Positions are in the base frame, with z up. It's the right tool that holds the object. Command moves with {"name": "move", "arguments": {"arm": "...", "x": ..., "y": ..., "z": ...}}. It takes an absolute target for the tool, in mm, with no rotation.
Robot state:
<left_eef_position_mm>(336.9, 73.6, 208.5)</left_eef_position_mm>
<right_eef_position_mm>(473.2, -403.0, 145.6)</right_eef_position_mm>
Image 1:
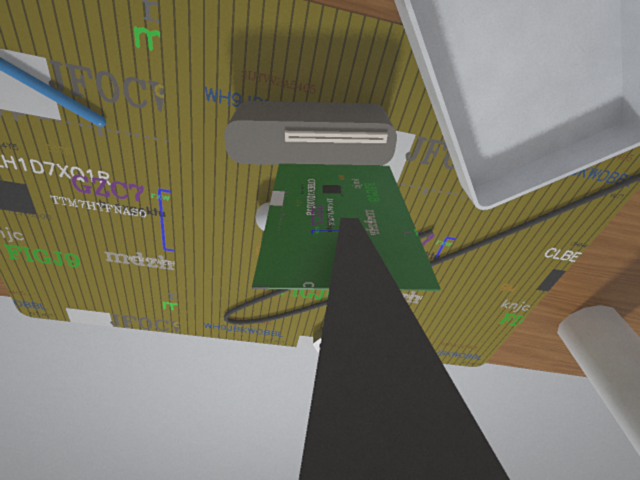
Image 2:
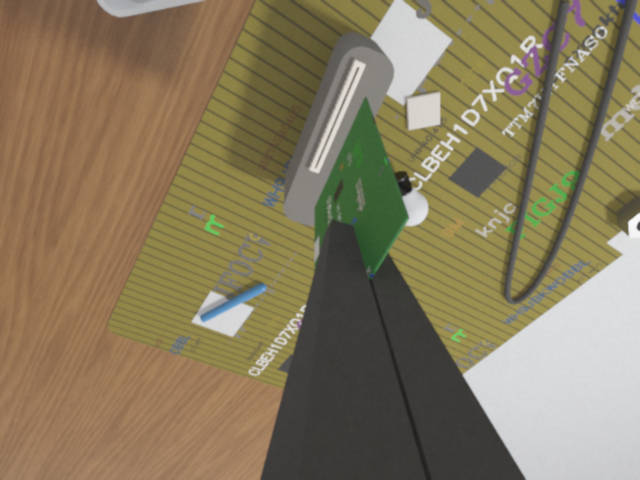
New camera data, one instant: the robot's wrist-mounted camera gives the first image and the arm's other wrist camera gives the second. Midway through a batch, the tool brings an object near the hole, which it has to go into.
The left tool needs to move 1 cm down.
{"name": "move", "arguments": {"arm": "left", "x": 336.9, "y": 73.6, "z": 198.5}}
